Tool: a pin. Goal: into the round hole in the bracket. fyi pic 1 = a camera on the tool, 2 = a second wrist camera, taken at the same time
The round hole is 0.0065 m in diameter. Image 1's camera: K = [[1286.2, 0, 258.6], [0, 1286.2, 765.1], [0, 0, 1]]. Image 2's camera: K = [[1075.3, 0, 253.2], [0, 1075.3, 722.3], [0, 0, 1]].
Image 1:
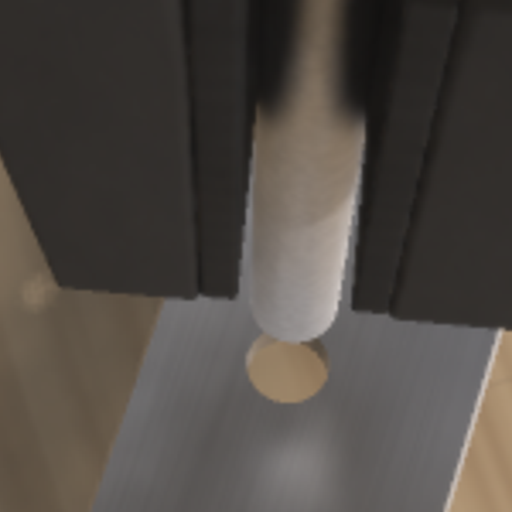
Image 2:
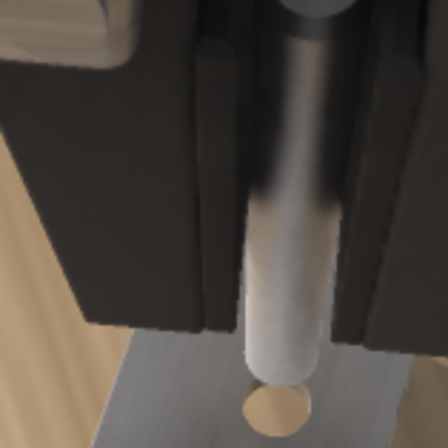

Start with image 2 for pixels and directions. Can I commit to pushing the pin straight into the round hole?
Yes. It's lined up and straight, so guide it straight in.
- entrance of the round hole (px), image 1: [288, 364]
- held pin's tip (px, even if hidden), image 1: [293, 306]
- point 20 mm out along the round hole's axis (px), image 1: [302, 214]
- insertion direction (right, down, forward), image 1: [-0.02, 0.17, 0.99]
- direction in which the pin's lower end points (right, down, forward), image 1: [-0.02, 0.17, 0.99]
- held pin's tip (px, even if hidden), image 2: [281, 357]
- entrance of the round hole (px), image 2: [276, 404]
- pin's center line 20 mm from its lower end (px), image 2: [294, 208]
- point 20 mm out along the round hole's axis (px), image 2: [288, 282]
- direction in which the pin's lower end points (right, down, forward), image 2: [-0.02, 0.17, 0.99]
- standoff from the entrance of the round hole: 8.8 mm
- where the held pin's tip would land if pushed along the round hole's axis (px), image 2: [276, 403]
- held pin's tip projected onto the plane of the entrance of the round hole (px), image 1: [288, 364]
